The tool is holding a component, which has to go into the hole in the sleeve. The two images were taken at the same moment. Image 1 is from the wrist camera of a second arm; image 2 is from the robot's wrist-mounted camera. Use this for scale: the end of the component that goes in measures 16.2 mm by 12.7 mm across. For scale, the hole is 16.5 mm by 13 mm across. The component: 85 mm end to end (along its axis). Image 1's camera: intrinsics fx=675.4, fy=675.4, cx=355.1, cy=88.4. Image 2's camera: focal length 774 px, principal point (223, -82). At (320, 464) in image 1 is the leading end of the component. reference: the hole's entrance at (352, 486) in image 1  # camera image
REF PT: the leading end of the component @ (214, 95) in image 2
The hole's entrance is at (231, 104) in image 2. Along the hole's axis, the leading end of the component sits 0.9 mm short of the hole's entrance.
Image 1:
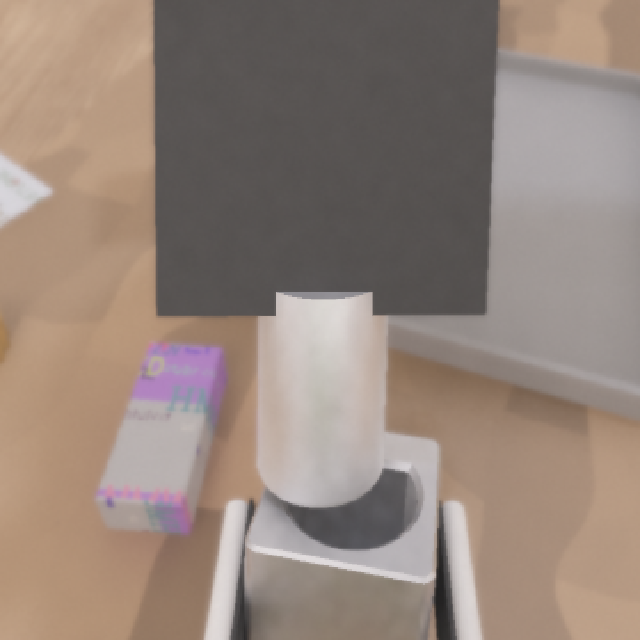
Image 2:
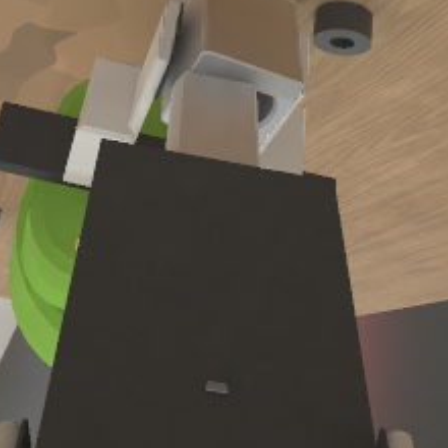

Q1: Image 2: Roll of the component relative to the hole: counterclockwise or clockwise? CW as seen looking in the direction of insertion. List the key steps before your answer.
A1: Across its tip, its midline runs from (174, 87) to (253, 103)
Matched to the hole, that would run from (177, 81) to (250, 109)
So it's rolled about 12° counterclockwise
=> counterclockwise
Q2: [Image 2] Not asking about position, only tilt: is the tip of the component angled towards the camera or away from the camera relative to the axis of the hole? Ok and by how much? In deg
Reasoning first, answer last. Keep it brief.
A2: If it were straight, the component would be seen about 47° from end-on
It's seen about 40° from end-on
Its back end leans 47 - 40 = 7° towards the camera, so its tip points away from the camera
=> away, 7°
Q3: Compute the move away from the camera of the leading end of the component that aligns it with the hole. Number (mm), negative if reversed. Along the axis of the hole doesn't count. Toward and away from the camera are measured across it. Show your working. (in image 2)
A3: Image 2: tip at (214, 95), hole at (231, 104)
Image 1: tip at (320, 464), hole at (352, 486)
Let g be the gap along the axis, d the offset away from image 2's camera, and s the offset to the right in image 2
s ≈ -3.3 mm
In image 2 it looks -1.6 mm out along the axis: 0.74 g + 0.67 d + 0.01 s = -1.6
In image 1 it looks 2.2 mm out along the axis: 0.72 g - 0.65 d + 0.22 s = 2.2
Solving: g = 1.0 mm, d = -3.4 mm
=> 3.4
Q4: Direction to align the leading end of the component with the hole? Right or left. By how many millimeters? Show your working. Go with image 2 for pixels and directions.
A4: Tip at (214, 95), hole at (231, 104)
Gap along the axis ≈ 0.9 mm
Pushed straight in, it lands at (214, 91)
Its miss has a component of 17.3 px left
Scale that way ≈ 5.21 px/mm
Offset = 17.3 / 5.21 = 3.3 mm
=> right, 3.3 mm
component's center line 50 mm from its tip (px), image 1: (326, 76)
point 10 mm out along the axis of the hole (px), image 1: (357, 418)
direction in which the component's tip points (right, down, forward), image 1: [-0.02, 0.99, 0.10]
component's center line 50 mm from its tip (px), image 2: (206, 344)
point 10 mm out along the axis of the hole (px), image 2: (231, 146)
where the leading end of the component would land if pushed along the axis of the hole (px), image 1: (320, 470)
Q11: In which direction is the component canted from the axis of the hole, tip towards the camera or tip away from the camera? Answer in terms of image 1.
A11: towards
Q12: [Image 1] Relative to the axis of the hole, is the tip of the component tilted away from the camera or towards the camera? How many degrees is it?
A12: towards, 7°
